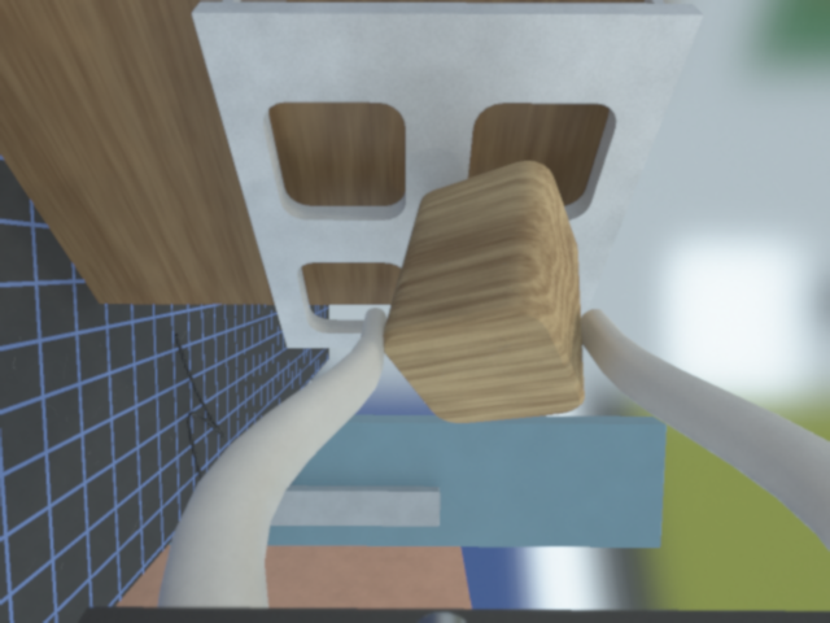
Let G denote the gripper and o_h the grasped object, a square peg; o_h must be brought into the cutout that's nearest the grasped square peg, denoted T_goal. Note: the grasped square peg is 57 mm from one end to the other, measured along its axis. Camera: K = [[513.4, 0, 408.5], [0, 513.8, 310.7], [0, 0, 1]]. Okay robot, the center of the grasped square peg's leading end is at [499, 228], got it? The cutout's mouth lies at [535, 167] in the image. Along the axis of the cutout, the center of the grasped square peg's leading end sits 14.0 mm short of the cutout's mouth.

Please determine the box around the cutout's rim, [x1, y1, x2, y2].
[463, 102, 623, 221]

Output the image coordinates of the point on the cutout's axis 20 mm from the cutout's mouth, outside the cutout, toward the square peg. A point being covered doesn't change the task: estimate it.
[546, 206]

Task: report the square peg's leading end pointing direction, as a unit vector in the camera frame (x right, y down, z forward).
[0.18, -0.74, 0.65]

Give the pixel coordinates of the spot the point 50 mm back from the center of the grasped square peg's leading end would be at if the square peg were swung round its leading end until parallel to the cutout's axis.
[521, 356]

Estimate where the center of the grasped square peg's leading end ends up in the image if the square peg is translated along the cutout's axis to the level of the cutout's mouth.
[494, 201]

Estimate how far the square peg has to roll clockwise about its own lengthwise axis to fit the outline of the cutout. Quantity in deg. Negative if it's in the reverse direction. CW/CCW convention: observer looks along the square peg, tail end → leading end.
27.8

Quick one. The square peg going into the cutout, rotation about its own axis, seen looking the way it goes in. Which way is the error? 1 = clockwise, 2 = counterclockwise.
2

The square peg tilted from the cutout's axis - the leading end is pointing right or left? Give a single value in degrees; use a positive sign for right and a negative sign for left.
9.8

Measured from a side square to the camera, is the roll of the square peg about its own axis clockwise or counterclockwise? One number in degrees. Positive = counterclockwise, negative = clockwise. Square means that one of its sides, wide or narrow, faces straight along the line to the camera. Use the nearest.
25.2

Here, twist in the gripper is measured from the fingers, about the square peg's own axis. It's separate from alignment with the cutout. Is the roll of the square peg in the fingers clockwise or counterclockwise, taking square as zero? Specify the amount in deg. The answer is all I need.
counterclockwise, 27.8 degrees

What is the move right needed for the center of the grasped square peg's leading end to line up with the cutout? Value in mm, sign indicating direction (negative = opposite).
15

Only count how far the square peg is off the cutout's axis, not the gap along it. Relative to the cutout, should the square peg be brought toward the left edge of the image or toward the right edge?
It should be brought toward the right edge.

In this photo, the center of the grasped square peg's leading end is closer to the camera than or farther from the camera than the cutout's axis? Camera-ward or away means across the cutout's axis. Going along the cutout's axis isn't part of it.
farther

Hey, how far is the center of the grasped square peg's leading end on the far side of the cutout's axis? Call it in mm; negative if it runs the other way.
8

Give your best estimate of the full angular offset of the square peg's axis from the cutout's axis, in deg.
10.3 degrees

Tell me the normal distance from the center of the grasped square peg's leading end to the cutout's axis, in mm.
17 mm
